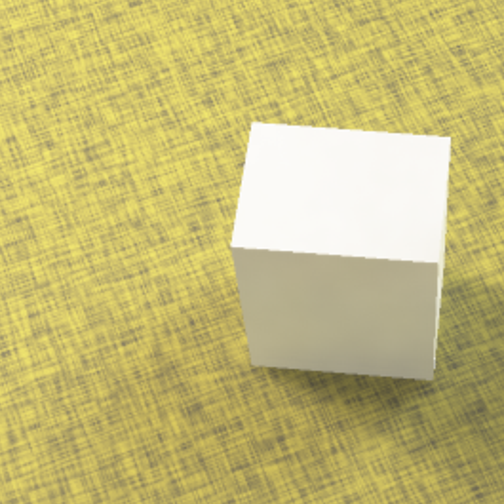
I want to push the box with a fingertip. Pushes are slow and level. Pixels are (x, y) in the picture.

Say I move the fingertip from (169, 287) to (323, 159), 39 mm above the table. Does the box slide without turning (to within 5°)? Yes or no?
No
